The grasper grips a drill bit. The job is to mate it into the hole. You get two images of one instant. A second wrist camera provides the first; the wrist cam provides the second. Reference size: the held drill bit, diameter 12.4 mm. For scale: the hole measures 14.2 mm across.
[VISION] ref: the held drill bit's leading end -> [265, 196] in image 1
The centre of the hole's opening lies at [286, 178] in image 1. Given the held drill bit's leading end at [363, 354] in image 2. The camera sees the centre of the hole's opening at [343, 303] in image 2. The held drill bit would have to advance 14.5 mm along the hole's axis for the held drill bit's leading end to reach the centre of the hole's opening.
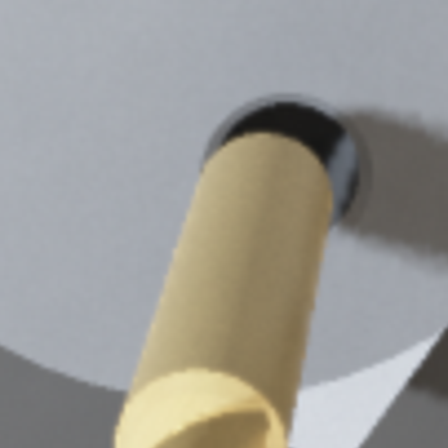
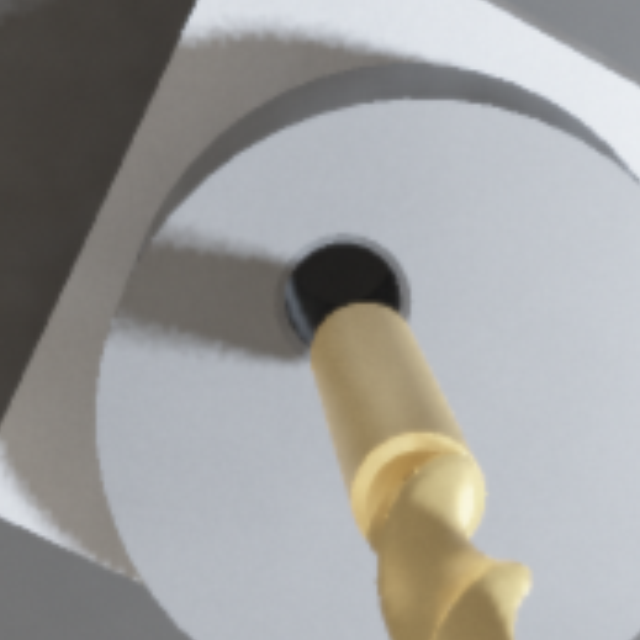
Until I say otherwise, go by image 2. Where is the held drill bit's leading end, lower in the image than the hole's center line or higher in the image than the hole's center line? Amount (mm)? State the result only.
Lower, 2.8 mm
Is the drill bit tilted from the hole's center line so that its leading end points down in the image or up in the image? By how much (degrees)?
Down, 0.4°
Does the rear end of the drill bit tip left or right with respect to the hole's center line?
Right
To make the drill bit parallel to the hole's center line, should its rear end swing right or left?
Left
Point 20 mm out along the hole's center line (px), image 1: [285, 248]
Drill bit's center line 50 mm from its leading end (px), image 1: [210, 410]
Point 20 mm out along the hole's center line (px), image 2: [344, 341]
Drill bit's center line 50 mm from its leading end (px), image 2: [409, 475]
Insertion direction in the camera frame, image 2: [0.00, -0.42, 0.91]
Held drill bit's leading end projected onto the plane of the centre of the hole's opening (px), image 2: [361, 326]
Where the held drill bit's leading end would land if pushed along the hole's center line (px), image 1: [266, 148]
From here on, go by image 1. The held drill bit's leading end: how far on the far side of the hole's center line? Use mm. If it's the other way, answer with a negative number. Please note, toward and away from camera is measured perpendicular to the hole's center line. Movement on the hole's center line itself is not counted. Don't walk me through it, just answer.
-3.0
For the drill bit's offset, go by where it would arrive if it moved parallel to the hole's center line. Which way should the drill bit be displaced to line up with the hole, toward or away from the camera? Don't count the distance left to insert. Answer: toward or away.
away
